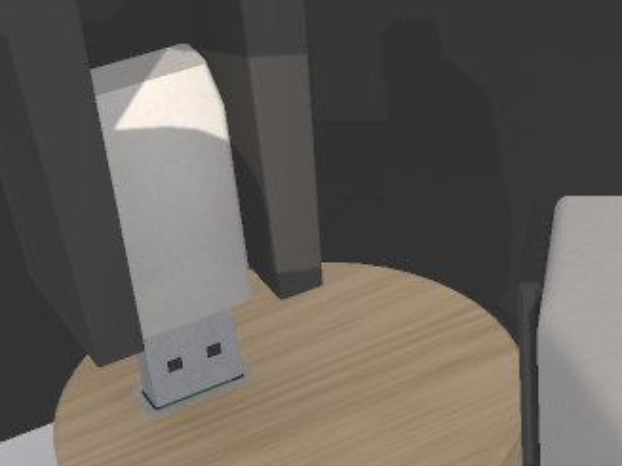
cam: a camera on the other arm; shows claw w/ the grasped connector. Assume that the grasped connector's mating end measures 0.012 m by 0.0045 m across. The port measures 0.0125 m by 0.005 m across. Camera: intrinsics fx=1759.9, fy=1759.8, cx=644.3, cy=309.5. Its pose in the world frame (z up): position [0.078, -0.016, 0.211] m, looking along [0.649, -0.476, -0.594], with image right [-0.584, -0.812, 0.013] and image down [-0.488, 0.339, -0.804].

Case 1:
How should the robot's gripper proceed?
It's lined up and straight, so slide it straight in.

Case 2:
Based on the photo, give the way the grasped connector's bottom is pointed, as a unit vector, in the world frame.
[0.00, 0.00, -1.00]

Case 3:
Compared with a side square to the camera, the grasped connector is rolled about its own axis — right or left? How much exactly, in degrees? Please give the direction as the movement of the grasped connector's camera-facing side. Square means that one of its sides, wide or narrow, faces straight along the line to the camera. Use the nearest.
Right, 18.0°

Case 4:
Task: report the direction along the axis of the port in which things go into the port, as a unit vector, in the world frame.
[0.00, 0.00, -1.00]

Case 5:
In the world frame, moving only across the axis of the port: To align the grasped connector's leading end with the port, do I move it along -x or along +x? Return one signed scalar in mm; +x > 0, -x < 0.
0

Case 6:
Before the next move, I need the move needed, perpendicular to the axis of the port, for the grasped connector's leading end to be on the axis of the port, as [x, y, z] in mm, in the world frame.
[0.1, 0.0, 0.0]

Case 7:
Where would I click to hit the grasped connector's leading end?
(193, 383)

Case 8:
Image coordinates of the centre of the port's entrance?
(193, 383)

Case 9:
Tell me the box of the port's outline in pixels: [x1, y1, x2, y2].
[139, 356, 246, 411]

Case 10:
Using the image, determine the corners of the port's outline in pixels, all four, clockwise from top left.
(139, 391), (229, 356), (246, 376), (155, 411)

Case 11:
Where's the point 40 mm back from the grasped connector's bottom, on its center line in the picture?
(145, 115)

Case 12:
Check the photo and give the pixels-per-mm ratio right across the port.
8.0

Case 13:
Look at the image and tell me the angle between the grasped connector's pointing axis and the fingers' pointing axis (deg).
0.1°

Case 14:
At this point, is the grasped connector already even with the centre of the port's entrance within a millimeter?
Yes

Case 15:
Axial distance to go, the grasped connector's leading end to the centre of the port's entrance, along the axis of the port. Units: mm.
0 mm

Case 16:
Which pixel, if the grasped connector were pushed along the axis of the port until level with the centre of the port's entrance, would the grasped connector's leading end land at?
(193, 384)

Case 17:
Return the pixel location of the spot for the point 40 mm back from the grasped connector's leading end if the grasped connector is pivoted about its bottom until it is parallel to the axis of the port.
(145, 115)
